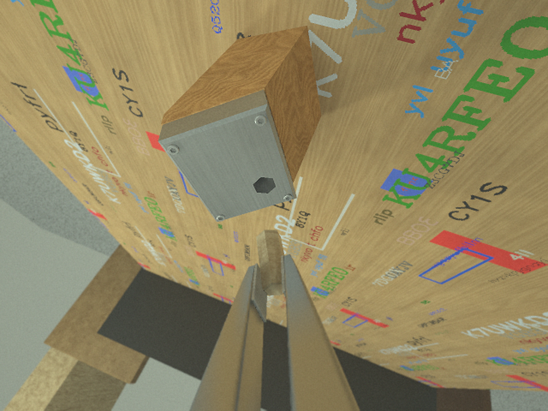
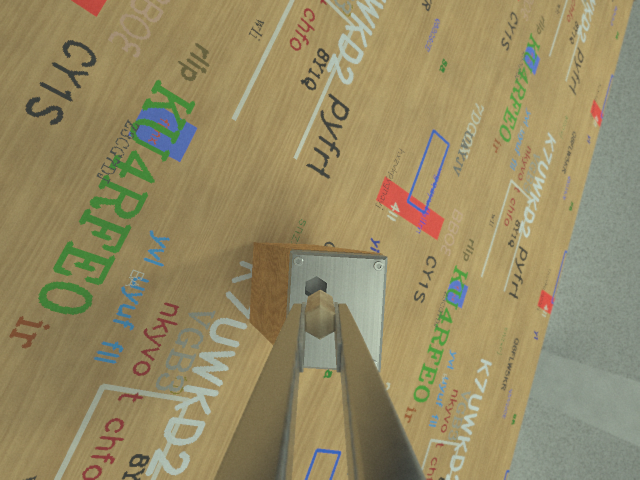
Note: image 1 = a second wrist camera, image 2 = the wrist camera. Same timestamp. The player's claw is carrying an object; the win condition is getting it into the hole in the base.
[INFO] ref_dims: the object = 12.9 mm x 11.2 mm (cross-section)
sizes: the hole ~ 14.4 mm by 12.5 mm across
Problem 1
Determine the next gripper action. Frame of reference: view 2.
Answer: Turn the object 3° clockwise, as seen from its rear end. Shift the object 2.5 mm left. Then guide it straight in.
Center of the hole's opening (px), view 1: (264, 185)
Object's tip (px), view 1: (268, 235)
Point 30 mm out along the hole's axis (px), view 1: (271, 223)
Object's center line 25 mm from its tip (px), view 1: (275, 280)
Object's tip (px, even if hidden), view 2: (320, 303)
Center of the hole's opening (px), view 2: (315, 288)
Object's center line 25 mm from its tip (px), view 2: (319, 319)
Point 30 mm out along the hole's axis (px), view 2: (315, 299)
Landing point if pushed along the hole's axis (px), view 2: (320, 288)
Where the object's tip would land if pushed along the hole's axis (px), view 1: (260, 186)
